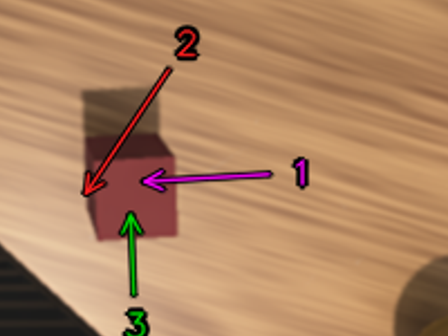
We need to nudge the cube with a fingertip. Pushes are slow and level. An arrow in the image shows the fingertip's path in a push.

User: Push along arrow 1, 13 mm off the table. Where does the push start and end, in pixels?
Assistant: From (269, 174) to (144, 181)

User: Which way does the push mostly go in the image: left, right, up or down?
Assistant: left

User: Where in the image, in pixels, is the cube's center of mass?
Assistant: (128, 184)

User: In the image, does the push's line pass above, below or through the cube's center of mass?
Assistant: Through it

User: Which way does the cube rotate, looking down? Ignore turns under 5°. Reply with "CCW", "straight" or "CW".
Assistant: straight
